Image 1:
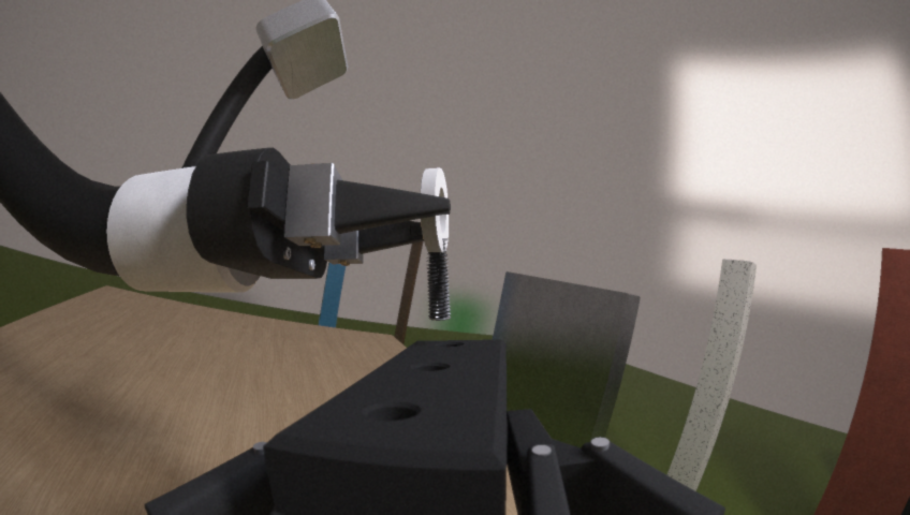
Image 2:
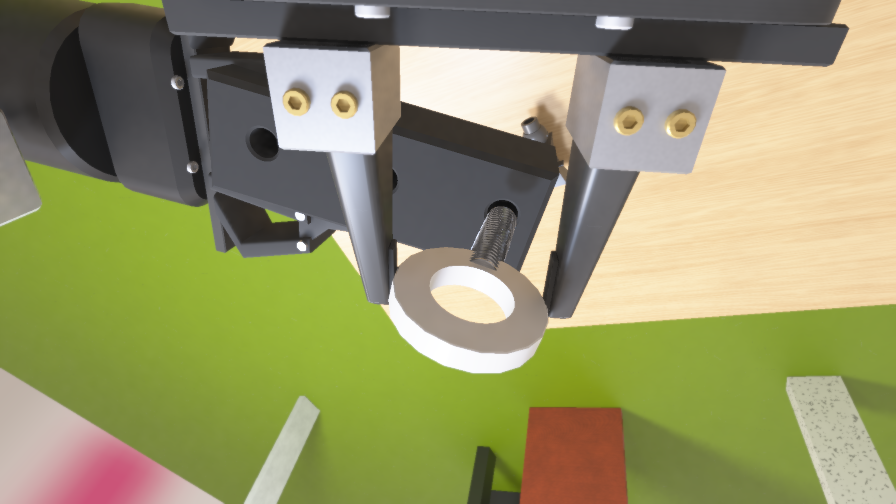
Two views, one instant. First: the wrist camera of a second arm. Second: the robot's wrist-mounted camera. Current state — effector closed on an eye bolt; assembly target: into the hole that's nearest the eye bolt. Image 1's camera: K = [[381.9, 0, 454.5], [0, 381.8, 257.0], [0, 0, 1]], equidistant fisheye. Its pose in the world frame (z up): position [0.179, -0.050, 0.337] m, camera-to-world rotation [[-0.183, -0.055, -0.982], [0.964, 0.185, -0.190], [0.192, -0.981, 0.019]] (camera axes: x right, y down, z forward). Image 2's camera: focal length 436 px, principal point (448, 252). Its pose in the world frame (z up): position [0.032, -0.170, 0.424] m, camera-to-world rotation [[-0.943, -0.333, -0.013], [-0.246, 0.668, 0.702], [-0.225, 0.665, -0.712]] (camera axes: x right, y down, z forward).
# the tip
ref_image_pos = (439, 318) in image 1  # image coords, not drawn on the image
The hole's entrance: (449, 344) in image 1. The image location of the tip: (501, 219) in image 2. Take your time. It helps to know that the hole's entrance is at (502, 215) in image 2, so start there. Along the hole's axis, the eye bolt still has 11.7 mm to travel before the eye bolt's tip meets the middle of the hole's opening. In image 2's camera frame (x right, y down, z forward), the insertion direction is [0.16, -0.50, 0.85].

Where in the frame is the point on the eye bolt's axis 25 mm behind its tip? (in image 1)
(437, 261)
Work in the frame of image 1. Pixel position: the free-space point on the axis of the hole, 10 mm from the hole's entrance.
(448, 321)
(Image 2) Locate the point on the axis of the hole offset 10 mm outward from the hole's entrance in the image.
(500, 228)
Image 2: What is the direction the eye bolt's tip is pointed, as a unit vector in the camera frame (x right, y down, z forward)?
[0.27, -0.47, 0.84]
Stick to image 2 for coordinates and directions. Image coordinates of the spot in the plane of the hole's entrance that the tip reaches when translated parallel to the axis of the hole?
(503, 205)
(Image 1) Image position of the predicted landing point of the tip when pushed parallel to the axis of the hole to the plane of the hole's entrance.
(440, 344)
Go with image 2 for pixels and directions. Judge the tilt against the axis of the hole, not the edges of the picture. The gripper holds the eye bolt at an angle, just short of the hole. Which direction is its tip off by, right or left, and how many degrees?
Right, 6 degrees
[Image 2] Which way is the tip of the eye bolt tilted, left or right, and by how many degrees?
Right, 6 degrees
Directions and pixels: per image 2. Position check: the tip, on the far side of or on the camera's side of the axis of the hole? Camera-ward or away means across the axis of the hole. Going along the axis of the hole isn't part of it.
Camera's side
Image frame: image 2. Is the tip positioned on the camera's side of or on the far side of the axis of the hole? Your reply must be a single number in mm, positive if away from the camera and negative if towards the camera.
-4
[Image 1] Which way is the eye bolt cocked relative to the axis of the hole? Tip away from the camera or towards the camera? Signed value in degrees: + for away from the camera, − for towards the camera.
+6
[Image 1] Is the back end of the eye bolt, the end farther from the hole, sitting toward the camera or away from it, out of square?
Toward the camera
